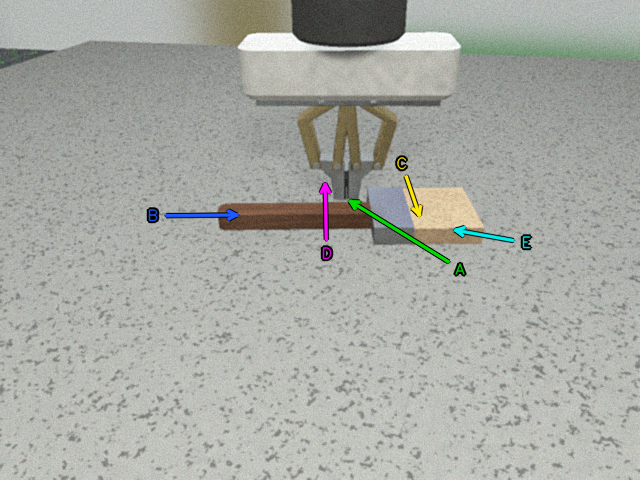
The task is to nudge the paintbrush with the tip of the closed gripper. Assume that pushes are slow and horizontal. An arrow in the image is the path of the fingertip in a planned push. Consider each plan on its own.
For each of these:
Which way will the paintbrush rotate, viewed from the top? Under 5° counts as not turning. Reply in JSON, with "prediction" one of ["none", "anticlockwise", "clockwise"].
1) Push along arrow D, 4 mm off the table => {"prediction": "clockwise"}
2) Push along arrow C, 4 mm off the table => {"prediction": "clockwise"}
